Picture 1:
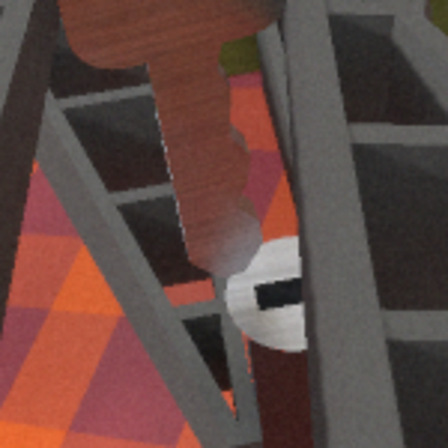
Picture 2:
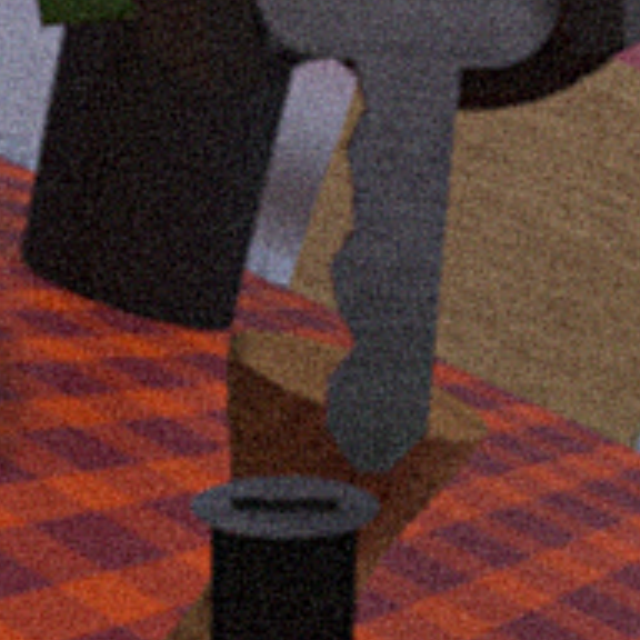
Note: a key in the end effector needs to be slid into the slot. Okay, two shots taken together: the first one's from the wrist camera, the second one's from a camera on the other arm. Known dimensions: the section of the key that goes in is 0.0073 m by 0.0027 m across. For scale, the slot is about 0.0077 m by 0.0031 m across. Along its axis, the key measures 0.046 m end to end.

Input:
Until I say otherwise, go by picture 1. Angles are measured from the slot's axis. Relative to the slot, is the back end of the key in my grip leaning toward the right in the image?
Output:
No
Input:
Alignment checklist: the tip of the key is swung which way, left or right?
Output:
right
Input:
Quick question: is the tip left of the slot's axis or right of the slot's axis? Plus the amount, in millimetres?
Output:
5.8 mm left
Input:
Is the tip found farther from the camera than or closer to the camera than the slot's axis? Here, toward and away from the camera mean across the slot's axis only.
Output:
Farther
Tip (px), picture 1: (230, 263)
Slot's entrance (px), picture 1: (296, 291)
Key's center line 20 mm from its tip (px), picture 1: (197, 99)
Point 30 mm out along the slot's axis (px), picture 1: (269, 34)
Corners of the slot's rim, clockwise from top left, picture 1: (253, 285), (333, 271), (340, 296), (258, 311)
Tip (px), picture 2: (368, 465)
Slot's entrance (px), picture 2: (285, 505)
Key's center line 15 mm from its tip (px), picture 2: (385, 247)
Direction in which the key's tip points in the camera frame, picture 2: [-0.06, 0.95, 0.30]
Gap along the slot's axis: 3.5 mm
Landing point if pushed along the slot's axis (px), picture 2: (367, 513)
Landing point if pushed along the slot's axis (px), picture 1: (233, 290)
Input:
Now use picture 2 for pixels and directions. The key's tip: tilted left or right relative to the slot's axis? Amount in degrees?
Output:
3° left
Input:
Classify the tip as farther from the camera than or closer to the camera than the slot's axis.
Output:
Closer
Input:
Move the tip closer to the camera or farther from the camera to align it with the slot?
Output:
Farther
